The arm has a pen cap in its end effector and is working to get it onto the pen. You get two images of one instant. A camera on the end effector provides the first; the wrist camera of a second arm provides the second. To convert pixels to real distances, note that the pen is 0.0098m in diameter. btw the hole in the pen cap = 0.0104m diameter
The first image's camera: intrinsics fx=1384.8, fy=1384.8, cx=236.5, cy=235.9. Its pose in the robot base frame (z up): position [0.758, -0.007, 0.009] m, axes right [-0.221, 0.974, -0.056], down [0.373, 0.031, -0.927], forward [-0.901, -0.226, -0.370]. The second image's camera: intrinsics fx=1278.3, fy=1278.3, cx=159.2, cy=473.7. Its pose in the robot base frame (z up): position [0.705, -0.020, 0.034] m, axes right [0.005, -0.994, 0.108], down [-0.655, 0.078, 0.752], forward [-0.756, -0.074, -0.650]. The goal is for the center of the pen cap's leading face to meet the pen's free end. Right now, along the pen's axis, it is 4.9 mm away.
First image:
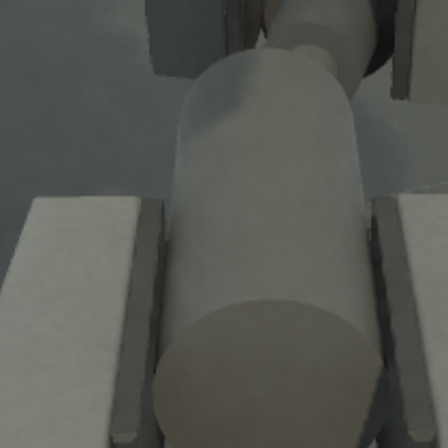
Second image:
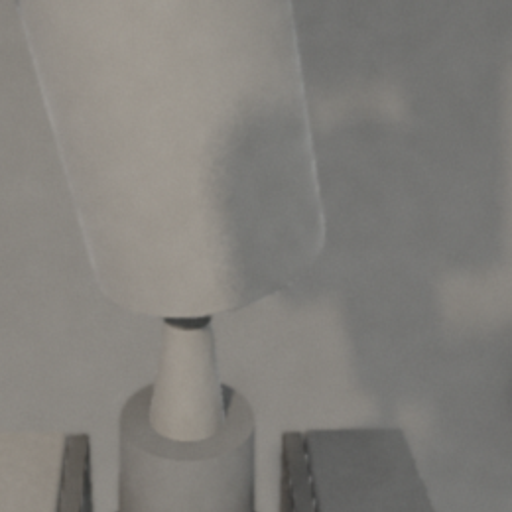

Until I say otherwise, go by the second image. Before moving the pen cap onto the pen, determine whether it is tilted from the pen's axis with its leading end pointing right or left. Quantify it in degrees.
Right, 12 degrees
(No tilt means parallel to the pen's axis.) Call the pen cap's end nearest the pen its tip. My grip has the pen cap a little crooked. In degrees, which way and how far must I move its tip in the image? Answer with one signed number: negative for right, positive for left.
12°
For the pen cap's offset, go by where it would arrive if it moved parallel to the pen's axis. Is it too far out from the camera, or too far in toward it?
Too far in toward the camera, 0.7 mm.
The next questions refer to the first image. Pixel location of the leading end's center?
[265, 126]
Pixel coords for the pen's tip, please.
[292, 110]
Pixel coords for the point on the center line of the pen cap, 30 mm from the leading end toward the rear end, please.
[270, 358]
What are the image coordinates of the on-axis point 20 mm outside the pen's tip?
[241, 235]
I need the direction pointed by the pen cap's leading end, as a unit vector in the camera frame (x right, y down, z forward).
[0.01, -0.52, 0.85]
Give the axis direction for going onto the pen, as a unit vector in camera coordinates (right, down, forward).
[0.21, -0.51, 0.84]
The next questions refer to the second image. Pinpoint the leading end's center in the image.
[209, 253]
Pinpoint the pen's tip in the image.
[187, 317]
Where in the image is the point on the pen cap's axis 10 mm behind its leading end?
[174, 93]
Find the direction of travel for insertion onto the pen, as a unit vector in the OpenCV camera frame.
[0.01, 0.76, 0.65]
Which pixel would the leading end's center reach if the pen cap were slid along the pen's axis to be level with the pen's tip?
[208, 323]
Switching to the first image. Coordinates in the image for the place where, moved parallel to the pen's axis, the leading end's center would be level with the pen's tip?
[277, 99]
